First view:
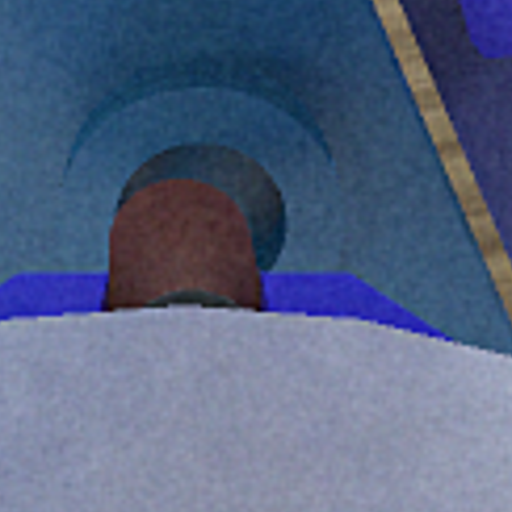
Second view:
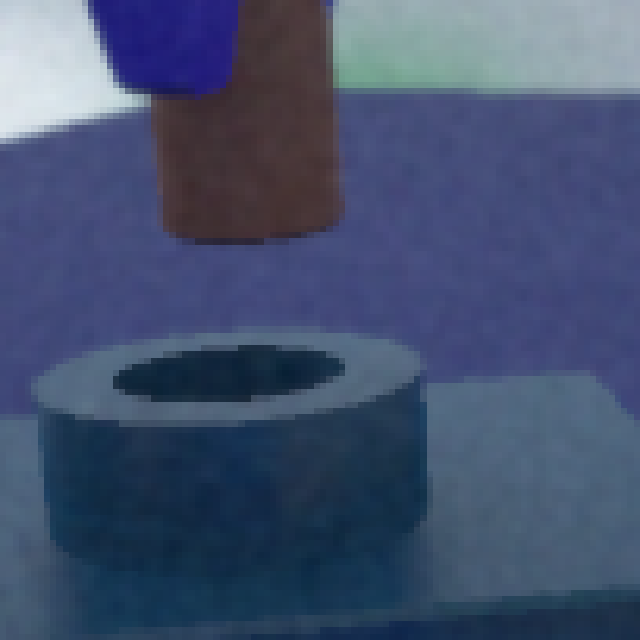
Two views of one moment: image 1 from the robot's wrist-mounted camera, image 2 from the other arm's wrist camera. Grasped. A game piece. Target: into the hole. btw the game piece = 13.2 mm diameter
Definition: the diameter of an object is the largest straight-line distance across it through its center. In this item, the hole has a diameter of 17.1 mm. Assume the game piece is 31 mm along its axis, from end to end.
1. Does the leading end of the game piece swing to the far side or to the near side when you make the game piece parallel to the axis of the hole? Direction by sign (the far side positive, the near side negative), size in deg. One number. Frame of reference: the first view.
0
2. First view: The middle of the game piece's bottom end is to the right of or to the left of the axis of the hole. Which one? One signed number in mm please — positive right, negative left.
-2.1
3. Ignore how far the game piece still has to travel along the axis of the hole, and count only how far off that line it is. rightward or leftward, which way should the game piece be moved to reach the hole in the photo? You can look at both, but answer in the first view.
rightward
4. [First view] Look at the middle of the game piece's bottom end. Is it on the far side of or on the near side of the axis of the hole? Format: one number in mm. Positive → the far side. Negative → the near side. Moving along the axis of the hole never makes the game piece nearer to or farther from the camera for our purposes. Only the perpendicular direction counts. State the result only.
-2.0
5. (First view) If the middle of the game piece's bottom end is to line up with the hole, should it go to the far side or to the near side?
Far side
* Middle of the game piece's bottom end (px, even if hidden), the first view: (179, 243)
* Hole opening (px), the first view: (200, 224)
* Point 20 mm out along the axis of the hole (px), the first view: (202, 305)
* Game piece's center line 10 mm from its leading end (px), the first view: (183, 286)
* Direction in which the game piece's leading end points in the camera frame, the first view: [-0.04, -0.27, 0.96]
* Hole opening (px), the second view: (228, 373)
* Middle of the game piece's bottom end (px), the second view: (254, 225)
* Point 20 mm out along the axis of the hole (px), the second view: (206, 91)
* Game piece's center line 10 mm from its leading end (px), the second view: (241, 83)
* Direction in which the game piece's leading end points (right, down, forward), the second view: [0.06, 0.91, 0.41]
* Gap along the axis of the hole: 10.3 mm
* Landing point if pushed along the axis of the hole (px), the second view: (264, 367)
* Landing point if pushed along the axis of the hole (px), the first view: (179, 205)
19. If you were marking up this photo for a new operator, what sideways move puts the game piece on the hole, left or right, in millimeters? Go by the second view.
Left, 2.6 mm
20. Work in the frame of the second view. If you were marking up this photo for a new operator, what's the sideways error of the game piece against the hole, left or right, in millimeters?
Right, 2.6 mm
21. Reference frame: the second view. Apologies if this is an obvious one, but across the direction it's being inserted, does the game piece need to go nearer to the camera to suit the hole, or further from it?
nearer
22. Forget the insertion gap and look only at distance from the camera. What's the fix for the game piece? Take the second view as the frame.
Move it toward the camera.
